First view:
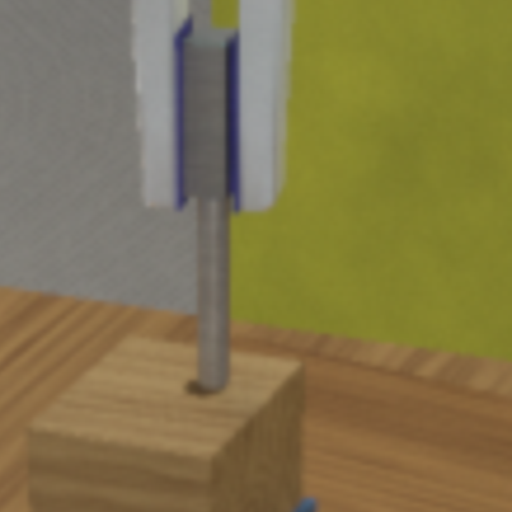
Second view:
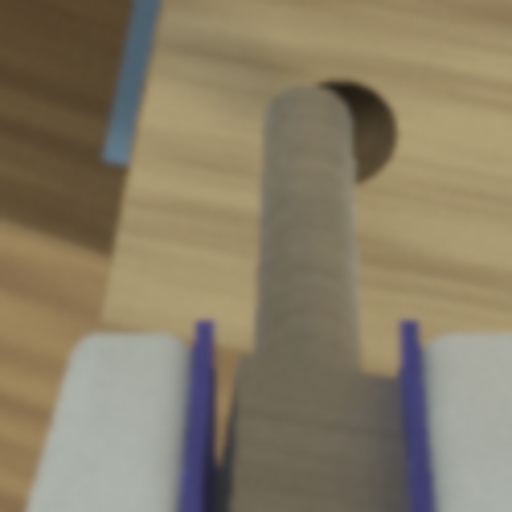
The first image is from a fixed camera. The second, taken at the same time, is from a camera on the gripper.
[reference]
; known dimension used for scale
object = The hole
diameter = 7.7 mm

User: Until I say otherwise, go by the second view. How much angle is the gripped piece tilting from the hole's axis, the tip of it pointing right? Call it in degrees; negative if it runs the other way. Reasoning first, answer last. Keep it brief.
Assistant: Tip at (307, 122)
30 mm back along its center line: (307, 359)
If it were straight, that would be at (307, 359)
The difference has a component of 0.0 px left
At about 19.15 px/mm, that's 0.0 / 19.15 = 0.0 mm
Its back end leans asin(0.0 / 30) = 0° that way
=> 0
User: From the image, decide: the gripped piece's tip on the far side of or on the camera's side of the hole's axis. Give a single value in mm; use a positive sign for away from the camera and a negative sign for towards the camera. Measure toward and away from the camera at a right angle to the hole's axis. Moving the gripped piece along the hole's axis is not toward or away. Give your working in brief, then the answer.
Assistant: The second view: tip at (307, 122), hole at (339, 133)
The first view: tip at (213, 384), hole at (203, 387)
Let g be the gap along the axis, d the offset away from the second view's camera, and s the offset to the right in the second view
s ≈ -2.1 mm
In the second view it looks -0.8 mm out along the axis: 0.41 g + 0.91 d + 0.02 s = -0.8
In the first view it looks 0.5 mm out along the axis: 0.91 g + 0.4 d + 0.08 s = 0.5
Solving: g = 1.4 mm, d = -1.5 mm
=> -1.5
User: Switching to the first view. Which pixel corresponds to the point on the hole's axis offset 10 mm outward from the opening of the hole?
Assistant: (203, 336)
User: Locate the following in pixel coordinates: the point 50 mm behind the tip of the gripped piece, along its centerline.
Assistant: (213, 120)
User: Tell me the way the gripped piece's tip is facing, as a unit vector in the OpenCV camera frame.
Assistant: [0.09, 0.84, 0.53]
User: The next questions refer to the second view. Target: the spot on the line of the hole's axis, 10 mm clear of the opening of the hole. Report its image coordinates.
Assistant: (341, 201)
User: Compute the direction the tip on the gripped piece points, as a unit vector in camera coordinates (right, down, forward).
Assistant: [0.00, -0.27, 0.96]
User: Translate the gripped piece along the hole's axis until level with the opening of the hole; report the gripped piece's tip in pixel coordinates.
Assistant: (307, 114)
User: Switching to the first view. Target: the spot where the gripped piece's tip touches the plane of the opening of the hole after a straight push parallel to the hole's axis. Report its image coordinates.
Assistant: (213, 391)
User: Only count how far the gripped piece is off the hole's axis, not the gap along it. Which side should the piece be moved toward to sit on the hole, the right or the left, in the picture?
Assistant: left
